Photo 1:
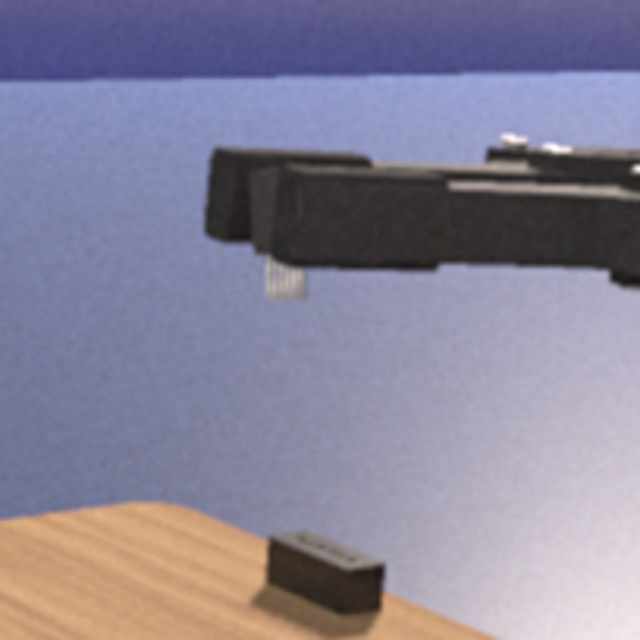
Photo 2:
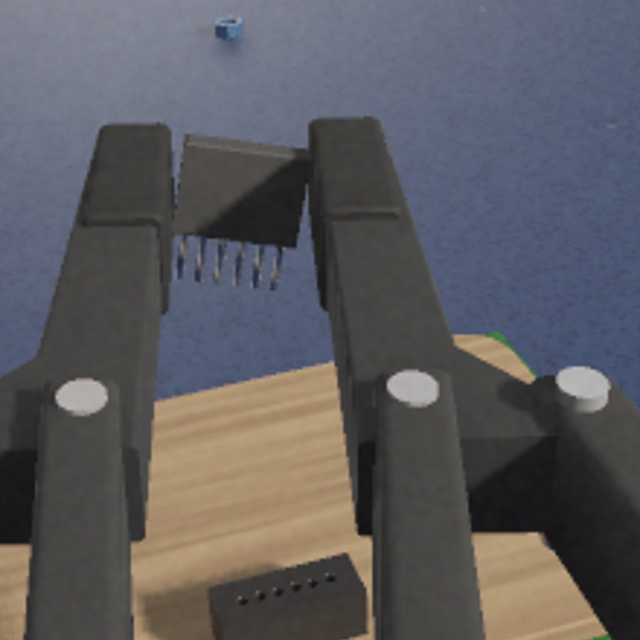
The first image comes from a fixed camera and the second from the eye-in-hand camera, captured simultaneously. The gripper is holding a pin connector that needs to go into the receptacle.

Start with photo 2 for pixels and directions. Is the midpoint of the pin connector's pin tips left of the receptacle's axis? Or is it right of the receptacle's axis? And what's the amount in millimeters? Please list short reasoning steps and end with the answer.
Lower end at [226, 283], receptacle at [286, 589]
Gap along the axis ≈ 42.0 mm
Pushed straight in, it lands at [247, 528]
Its miss has a component of 33.6 px left
Scale that way ≈ 7.0 px/mm
Offset = 33.6 / 7.0 = 4.8 mm
So: left, 4.8 mm
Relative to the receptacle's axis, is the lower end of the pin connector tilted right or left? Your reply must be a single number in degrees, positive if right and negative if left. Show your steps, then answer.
Lower end at [226, 283]
10 mm back along its center line: [237, 215]
If it were straight, that would be at [220, 217]
The difference has a component of 16.7 px right
At about 7.7 px/mm, that's 16.7 / 7.7 = 2.2 mm
Its top leans asin(2.2 / 10) = 13° that way, so its lower end points left
So: -13
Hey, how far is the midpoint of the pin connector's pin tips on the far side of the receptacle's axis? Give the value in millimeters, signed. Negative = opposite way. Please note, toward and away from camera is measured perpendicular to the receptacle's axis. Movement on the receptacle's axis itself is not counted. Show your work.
Photo 2: lower end at [226, 283], receptacle at [286, 589]
Photo 1: lower end at [286, 300], receptacle at [326, 549]
Let g be the gap along the axis, d the offset away from photo 2's camera, and s the offset to the right in photo 2
s ≈ -4.8 mm
In photo 2 it looks 39.1 mm out along the axis: 0.72 g + 0.69 d + 0.01 s = 39.1
In photo 1 it looks 37.6 mm out along the axis: 0.96 g - 0.12 d + 0.25 s = 37.6
Solving: g = 42.0 mm, d = 12.9 mm
So: 12.9
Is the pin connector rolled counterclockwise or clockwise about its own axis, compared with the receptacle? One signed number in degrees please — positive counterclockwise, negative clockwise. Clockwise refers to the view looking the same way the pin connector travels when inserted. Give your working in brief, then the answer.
Across its lower end, its midline runs from [176, 277] to [276, 289]
Matched to the receptacle, that would run from [177, 283] to [273, 283]
So it's rolled about 15° clockwise
So: -15
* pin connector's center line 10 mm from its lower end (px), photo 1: [283, 234]
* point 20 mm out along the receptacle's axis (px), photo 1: [336, 428]
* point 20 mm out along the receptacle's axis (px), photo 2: [278, 474]
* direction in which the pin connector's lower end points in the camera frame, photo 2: [-0.14, 0.91, 0.39]
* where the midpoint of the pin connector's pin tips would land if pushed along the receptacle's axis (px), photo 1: [266, 561]
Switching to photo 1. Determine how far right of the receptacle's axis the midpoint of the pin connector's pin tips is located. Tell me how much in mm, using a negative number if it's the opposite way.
-9.4
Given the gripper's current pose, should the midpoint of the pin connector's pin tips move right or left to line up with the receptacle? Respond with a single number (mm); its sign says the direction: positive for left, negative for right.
-9.4
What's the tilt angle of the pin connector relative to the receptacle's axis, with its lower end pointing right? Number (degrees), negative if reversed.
8
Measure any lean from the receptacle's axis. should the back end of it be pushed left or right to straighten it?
right
